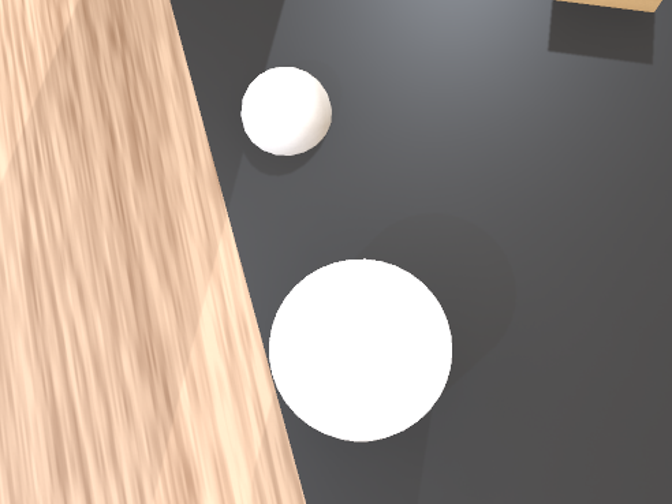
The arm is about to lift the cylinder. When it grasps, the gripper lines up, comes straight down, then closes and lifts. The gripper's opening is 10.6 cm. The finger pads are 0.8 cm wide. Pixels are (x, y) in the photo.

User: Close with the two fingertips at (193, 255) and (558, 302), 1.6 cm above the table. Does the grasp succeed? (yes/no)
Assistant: no
